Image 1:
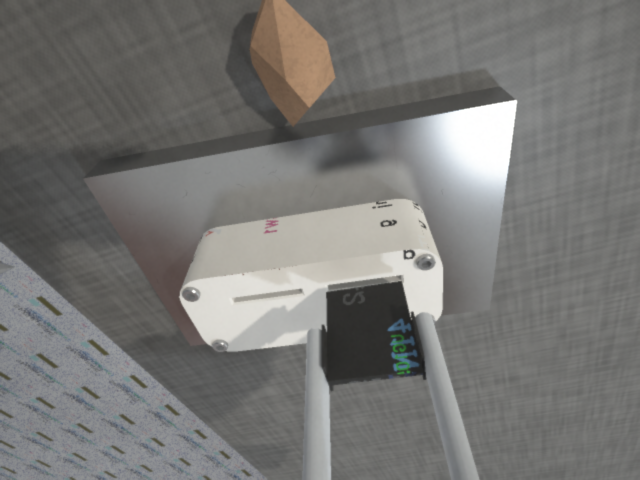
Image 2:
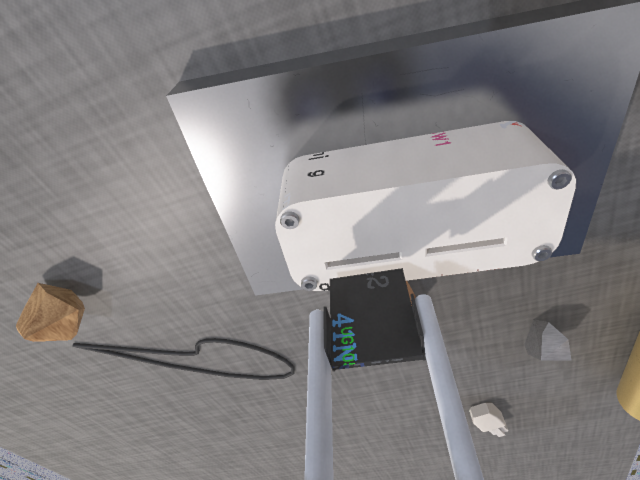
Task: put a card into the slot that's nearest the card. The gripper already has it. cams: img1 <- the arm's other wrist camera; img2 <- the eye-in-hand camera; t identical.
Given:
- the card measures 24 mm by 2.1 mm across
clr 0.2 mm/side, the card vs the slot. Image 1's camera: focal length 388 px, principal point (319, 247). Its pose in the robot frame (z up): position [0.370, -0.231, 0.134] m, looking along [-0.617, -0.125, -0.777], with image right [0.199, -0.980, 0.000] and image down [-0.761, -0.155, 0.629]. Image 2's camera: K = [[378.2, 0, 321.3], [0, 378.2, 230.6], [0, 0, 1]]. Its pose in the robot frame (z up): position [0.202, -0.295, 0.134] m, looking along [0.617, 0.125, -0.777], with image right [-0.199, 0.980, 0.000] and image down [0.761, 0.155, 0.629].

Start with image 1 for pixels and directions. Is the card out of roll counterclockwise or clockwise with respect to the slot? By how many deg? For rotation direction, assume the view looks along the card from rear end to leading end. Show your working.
Across its leading end, its midline runs from (326, 293) to (402, 282)
Matched to the slot, that would run from (326, 293) to (402, 283)
So it's rolled about 1° counterclockwise
Answer: 1 degree counterclockwise
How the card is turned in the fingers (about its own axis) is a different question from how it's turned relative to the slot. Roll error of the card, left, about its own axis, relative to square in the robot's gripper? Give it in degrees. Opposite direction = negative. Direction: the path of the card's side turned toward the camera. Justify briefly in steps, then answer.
Across its leading end, its midline runs from (326, 293) to (402, 282)
Square in the fingers, that would run from (326, 294) to (402, 282)
So it's rolled about 1° right
Answer: -1
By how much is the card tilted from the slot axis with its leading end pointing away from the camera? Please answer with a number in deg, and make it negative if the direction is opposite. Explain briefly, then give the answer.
If it were straight, the card would be seen about 45° from end-on
It's seen about 45° from end-on
Its rear end leans 45 - 45 = 0°
Answer: 0
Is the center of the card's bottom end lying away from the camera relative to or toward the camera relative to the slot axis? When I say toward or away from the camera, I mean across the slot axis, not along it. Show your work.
Image 1: leading end at (364, 288), slot at (364, 284)
Image 2: leading end at (366, 275), slot at (363, 261)
Let g be the gap along the axis, d the offset away from image 1's camera, and s the offset to the right in image 1
s ≈ -0.3 mm
In image 1 it looks 1.3 mm out along the axis: 0.7 g + 0.71 d = 1.3
In image 2 it looks 4.7 mm out along the axis: 0.69 g - 0.72 d = 4.7
Solving: g = 4.3 mm, d = -2.4 mm
Answer: Toward
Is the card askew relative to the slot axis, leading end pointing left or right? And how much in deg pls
0 degrees
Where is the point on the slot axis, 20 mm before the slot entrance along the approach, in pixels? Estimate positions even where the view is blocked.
(370, 332)
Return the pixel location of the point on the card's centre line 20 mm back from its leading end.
(370, 339)
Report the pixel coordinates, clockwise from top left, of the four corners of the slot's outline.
(327, 286), (401, 276), (402, 281), (328, 291)
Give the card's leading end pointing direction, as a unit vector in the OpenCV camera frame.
[0.00, -0.63, 0.78]
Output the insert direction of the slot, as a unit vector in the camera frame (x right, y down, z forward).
[0.00, -0.63, 0.78]
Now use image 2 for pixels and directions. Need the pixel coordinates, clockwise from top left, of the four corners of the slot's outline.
(326, 263), (399, 253), (400, 258), (327, 268)
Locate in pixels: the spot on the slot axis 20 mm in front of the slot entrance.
(369, 308)
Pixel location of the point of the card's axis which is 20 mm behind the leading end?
(372, 325)
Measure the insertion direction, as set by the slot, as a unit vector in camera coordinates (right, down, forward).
[0.00, -0.63, 0.78]
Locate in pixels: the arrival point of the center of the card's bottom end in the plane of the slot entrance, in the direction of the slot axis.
(364, 266)
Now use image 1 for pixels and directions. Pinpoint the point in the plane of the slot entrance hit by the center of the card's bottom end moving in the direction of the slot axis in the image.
(362, 278)
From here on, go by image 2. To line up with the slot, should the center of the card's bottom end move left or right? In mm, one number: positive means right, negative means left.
-0.3
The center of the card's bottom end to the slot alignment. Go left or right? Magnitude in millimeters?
0.3 mm left
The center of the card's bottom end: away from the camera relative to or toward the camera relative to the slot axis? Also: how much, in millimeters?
2.4 mm away
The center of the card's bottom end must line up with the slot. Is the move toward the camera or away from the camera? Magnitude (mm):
2.4 mm toward
